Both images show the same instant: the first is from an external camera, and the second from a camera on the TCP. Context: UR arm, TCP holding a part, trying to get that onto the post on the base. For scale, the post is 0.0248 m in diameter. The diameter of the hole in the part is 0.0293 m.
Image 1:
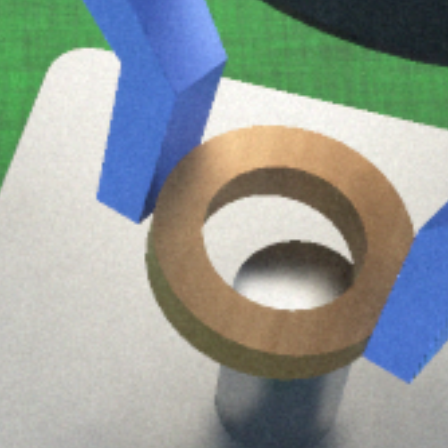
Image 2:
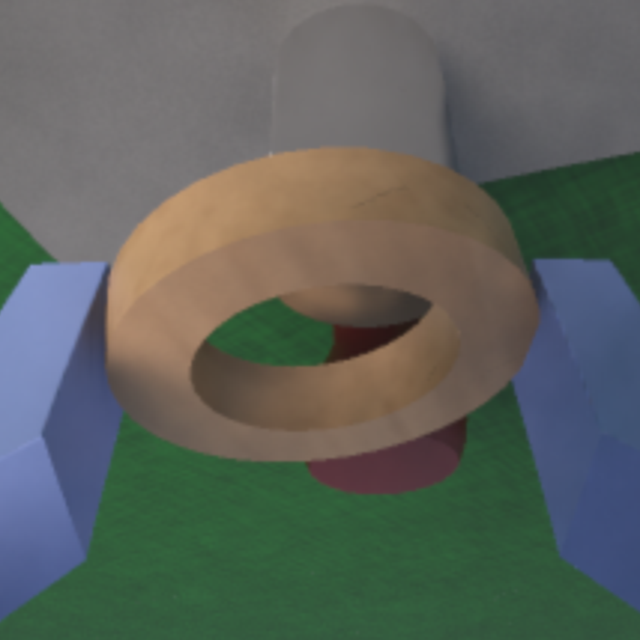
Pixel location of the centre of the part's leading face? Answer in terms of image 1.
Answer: [273, 264]

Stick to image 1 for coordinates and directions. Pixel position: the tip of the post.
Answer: [299, 296]

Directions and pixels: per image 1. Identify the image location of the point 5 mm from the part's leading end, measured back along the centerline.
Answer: [279, 250]

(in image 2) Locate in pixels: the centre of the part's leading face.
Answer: [315, 298]

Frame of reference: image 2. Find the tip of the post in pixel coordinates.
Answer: [369, 268]

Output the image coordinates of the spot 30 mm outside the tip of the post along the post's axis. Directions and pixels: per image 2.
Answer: [380, 509]

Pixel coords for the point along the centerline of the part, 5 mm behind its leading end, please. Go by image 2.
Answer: [321, 334]

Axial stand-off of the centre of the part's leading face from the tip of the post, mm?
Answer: 4.5 mm

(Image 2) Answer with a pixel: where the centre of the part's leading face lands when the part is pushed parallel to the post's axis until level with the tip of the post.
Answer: [315, 267]

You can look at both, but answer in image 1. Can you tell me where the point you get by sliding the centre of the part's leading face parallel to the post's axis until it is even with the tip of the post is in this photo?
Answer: [271, 278]

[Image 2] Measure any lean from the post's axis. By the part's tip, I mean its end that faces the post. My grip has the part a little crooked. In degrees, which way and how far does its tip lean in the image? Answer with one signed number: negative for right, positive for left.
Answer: 7°

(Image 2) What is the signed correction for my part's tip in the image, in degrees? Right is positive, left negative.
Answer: 7°

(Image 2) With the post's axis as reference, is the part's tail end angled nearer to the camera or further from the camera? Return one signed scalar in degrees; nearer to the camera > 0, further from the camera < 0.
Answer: 0

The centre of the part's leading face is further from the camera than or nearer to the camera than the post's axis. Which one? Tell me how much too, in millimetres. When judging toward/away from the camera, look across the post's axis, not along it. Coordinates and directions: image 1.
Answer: 2.7 mm further

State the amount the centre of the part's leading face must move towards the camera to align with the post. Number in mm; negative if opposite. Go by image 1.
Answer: 2.7

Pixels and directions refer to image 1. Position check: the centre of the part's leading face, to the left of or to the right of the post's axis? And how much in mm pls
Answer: 5.7 mm left

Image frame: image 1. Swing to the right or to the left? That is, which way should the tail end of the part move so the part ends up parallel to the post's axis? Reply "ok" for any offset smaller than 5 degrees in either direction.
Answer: Left
